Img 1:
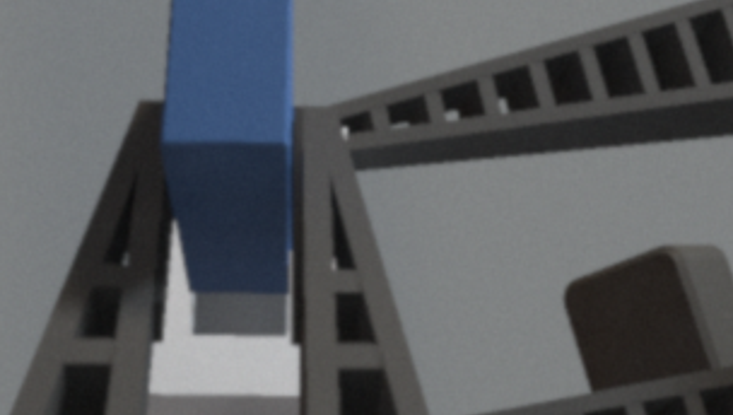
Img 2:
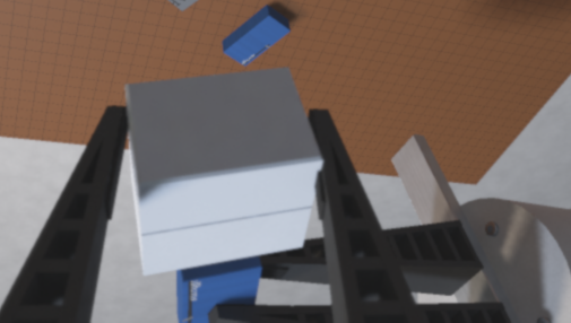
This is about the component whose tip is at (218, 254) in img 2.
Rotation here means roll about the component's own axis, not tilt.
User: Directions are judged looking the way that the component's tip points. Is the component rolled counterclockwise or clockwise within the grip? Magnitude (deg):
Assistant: 0°
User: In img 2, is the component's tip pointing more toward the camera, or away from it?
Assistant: toward
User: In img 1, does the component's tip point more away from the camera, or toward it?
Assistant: away
